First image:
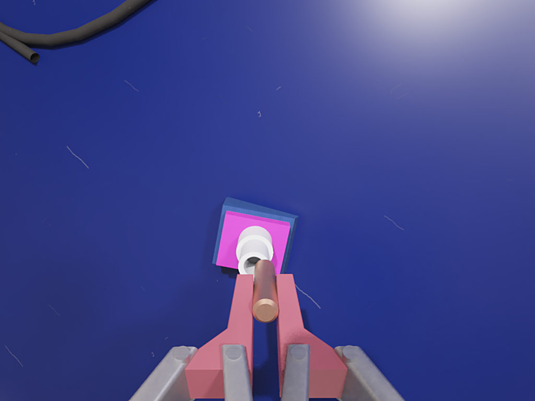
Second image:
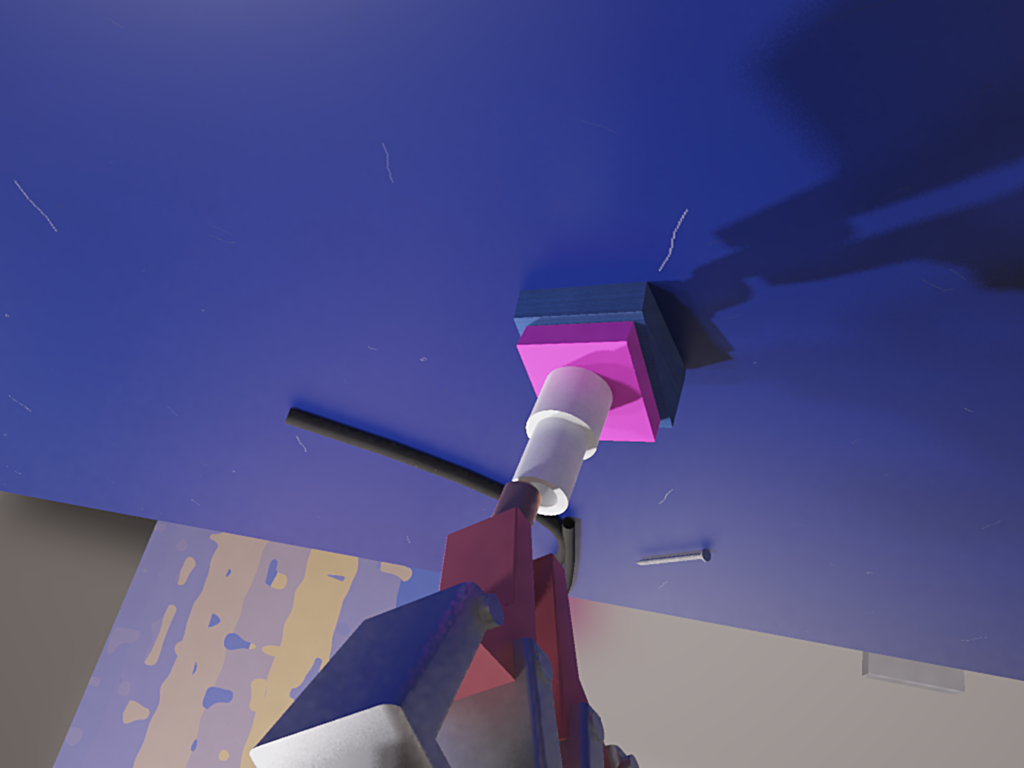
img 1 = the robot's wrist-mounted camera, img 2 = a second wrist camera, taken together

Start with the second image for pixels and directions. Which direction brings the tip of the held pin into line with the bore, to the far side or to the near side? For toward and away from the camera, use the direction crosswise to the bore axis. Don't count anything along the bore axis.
Far side
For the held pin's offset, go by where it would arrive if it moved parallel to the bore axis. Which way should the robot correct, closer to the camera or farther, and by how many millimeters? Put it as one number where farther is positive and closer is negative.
+3.2 mm
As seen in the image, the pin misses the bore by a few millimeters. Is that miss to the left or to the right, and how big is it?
To the left, 3.2 mm
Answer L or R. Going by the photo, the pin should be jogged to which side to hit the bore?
R
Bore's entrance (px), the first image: (253, 266)
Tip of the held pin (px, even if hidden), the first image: (264, 267)
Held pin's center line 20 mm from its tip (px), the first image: (265, 288)
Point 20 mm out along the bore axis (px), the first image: (252, 287)
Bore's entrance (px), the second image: (538, 495)
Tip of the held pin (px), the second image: (524, 489)
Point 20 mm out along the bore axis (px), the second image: (508, 574)
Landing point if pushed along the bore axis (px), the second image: (527, 482)
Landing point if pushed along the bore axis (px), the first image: (264, 266)
